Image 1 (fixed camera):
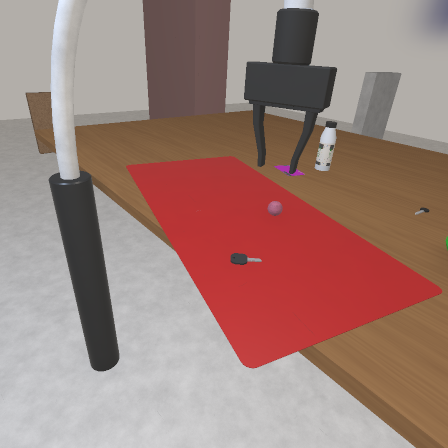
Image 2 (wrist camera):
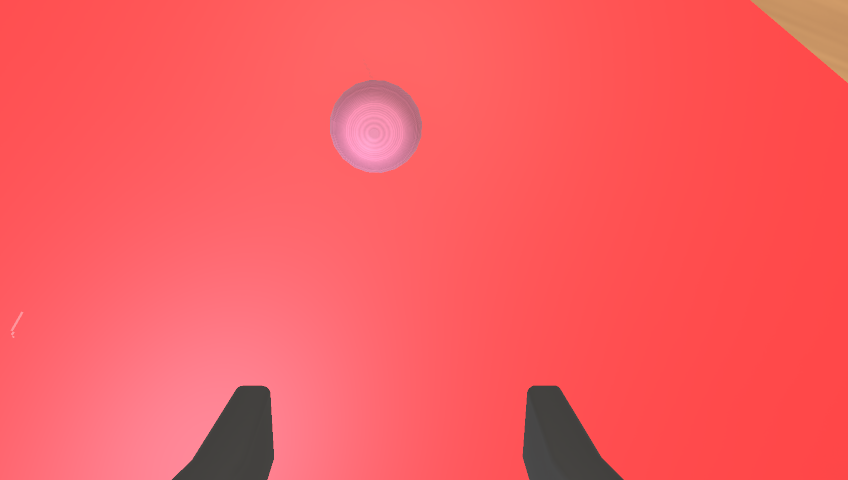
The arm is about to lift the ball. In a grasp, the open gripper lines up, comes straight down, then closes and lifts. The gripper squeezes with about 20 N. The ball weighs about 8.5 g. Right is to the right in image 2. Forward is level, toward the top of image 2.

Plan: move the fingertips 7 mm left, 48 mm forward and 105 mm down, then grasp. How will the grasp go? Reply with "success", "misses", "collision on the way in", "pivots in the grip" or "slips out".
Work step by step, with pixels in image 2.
Open fingertips: (299, 123) and (454, 125)
Their height above the table: 9 mm
Way in: clear.
The fingers overlap it by 21 mm from their tips.
Width at the pads: 29 mm
Once gripped, the pads press on it head-on.
Weight: about 8.5 g
Center of mass: (376, 126), 0 mm horizontally from the middle of where it's gripped
The pads can hold that.
Answer: success

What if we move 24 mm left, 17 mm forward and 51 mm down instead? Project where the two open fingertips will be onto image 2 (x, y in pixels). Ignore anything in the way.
(214, 264) and (406, 265)

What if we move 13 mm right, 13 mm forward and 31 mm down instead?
(346, 305) and (557, 305)
